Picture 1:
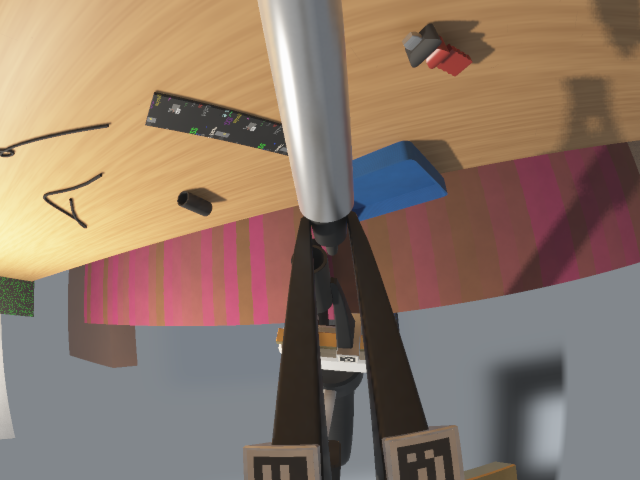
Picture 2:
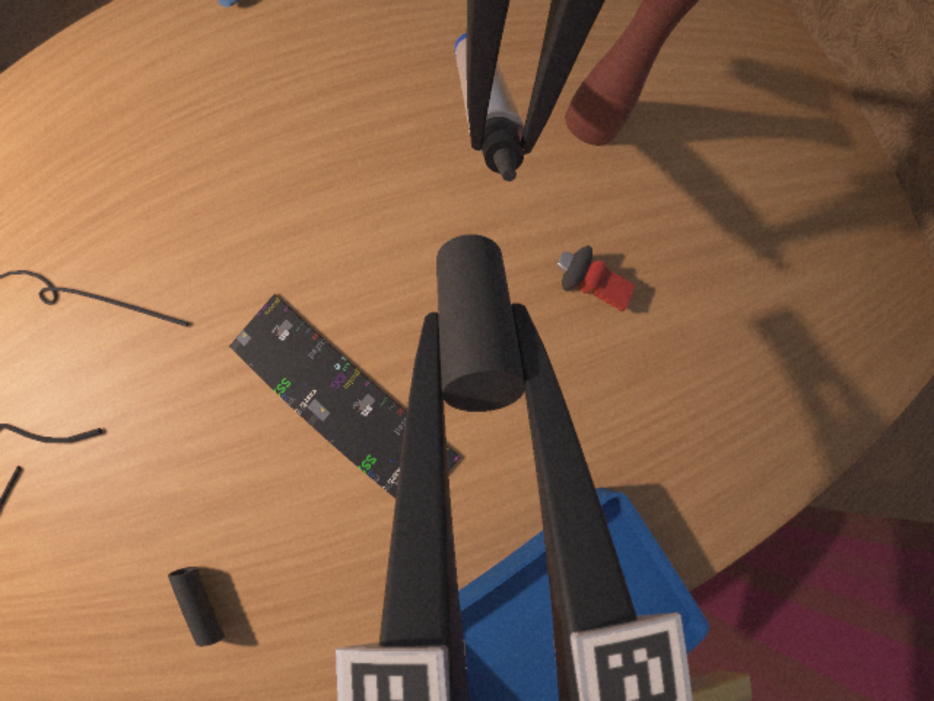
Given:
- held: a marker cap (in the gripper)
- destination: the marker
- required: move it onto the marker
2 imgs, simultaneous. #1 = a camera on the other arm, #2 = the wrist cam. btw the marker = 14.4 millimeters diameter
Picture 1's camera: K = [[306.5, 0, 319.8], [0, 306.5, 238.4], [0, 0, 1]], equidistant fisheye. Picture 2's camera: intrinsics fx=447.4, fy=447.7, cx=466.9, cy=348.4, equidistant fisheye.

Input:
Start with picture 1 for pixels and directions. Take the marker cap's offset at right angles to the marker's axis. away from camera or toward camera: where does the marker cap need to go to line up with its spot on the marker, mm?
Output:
toward camera, 15.6 mm
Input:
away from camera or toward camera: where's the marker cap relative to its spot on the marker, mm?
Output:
away from camera, 15.6 mm
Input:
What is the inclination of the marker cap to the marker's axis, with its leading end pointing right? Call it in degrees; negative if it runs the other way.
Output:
0
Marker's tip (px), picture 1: (332, 251)
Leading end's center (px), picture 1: (309, 258)
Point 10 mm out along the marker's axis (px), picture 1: (334, 264)
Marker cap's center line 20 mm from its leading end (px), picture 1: (313, 279)
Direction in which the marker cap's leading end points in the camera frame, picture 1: [-0.10, -0.64, -0.76]
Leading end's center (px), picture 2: (469, 258)
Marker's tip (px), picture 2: (509, 175)
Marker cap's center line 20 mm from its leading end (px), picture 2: (475, 311)
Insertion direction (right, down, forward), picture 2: [-0.07, -0.82, 0.57]
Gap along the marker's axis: 22.8 mm
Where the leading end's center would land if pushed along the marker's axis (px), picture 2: (463, 210)
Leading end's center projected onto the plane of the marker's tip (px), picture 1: (302, 229)
